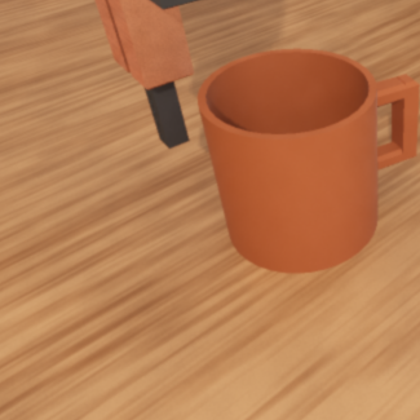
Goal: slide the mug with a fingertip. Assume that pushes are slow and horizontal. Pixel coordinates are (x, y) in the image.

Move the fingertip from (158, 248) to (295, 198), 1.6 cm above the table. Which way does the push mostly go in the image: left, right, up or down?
right

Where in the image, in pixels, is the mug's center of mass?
(309, 165)

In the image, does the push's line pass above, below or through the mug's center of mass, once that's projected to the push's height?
Through it

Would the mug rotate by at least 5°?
No
